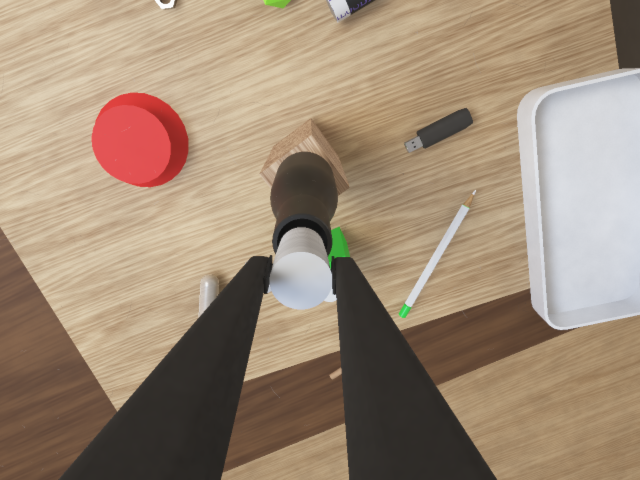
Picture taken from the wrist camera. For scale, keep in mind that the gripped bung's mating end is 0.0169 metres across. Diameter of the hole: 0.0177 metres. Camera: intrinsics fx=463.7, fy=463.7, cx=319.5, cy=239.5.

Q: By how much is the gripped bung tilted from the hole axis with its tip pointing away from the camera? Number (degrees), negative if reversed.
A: 0
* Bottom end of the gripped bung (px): (301, 248)
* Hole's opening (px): (302, 242)
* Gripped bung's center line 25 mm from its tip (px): (301, 279)
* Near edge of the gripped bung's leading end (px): (302, 227)
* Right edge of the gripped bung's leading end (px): (323, 249)
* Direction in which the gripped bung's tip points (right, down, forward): [-0.03, -0.33, 0.94]
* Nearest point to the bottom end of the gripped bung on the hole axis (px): (302, 249)
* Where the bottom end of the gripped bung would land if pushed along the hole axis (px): (301, 242)
